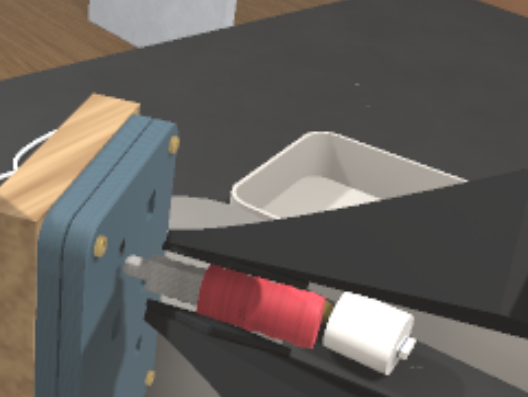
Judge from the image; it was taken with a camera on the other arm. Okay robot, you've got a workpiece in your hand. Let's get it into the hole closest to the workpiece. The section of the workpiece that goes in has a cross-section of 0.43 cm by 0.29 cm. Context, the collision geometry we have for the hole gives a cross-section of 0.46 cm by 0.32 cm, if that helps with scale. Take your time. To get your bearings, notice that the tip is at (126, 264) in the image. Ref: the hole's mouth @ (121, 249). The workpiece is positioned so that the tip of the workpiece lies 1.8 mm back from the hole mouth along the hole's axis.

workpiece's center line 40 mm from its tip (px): (303, 318)
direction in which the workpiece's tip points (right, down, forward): [-0.91, -0.23, 0.34]
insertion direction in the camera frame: [-0.92, -0.22, 0.31]
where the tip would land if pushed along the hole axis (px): (118, 262)
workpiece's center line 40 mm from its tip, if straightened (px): (305, 315)

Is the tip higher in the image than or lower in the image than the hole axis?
lower

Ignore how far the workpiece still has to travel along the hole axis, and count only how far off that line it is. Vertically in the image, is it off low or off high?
Low

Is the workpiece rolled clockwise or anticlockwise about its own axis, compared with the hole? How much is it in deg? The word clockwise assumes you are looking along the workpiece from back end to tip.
Hard to tell from this view: somewhere between 43 degrees clockwise and 10 degrees anticlockwise. A closer look or another angle would help.
